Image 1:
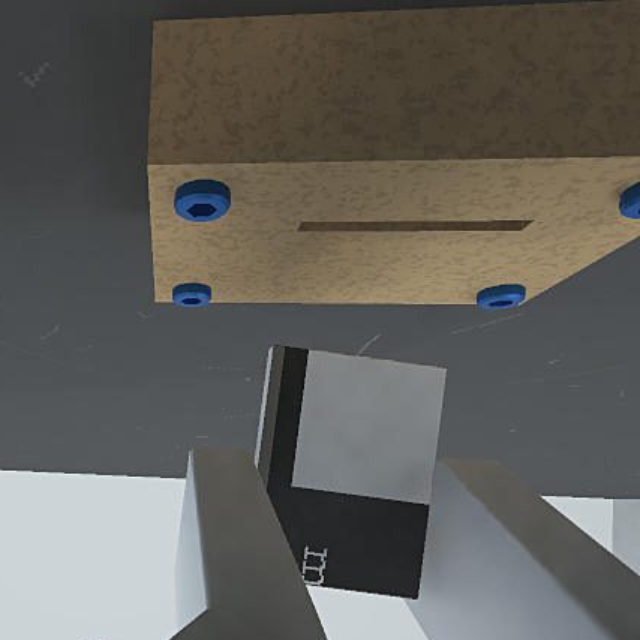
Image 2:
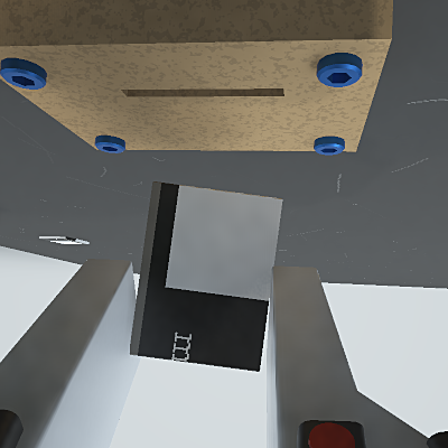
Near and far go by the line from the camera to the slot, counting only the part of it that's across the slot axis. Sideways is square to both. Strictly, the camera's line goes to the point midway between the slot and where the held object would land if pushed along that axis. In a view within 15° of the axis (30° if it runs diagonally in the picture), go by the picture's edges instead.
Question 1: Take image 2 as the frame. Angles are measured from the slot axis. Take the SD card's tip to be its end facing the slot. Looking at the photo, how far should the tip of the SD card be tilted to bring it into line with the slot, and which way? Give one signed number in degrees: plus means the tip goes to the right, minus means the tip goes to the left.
-5.0°
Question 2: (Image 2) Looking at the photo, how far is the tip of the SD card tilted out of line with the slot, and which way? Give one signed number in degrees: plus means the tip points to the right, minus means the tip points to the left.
5.0°
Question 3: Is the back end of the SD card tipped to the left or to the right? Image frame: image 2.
left
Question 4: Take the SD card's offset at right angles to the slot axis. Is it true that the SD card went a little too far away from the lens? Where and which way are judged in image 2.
Yes
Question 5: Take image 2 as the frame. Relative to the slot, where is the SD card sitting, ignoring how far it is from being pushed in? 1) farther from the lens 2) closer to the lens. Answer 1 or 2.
1
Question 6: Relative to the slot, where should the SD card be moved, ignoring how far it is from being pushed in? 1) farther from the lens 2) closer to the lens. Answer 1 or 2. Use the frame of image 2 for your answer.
2
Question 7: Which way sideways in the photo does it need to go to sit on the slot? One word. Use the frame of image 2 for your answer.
left
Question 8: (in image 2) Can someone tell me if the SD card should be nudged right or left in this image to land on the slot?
It should be nudged left.
